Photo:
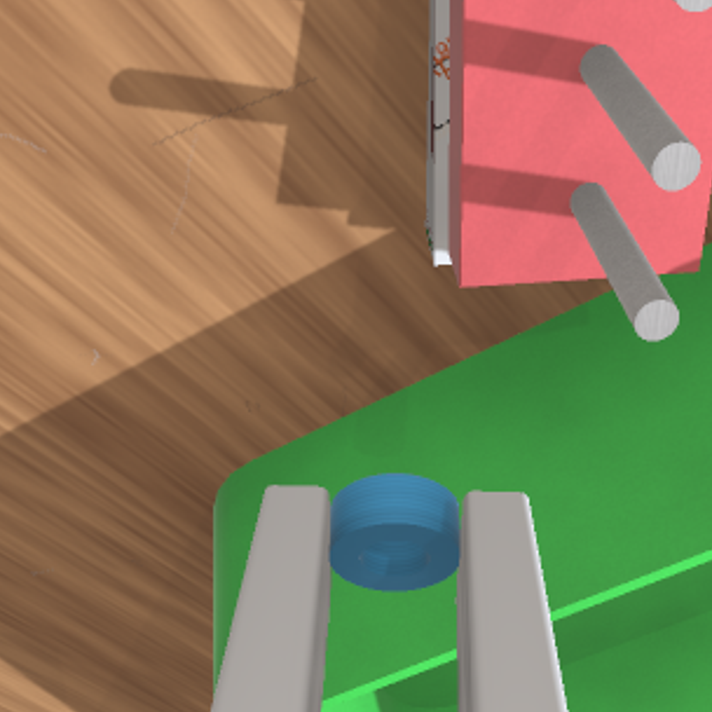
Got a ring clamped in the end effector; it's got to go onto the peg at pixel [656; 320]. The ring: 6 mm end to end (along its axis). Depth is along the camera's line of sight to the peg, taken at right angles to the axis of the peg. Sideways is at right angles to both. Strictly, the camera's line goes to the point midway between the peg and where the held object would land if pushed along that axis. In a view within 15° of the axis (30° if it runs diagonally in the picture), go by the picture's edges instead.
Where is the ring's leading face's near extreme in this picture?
(369, 474)
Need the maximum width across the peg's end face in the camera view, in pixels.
47 px
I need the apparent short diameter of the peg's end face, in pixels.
38 px
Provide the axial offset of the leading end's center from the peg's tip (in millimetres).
42.6 mm
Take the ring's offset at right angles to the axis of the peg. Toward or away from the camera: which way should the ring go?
Away from the camera
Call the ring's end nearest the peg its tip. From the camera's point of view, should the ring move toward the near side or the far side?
Toward the far side.
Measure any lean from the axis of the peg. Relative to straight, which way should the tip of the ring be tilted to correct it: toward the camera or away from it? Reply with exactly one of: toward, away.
away
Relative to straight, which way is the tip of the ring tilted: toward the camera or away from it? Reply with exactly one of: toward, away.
toward
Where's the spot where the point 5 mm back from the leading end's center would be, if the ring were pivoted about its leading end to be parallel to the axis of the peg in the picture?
(399, 537)
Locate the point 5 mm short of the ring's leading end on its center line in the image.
(394, 549)
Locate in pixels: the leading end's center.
(394, 508)
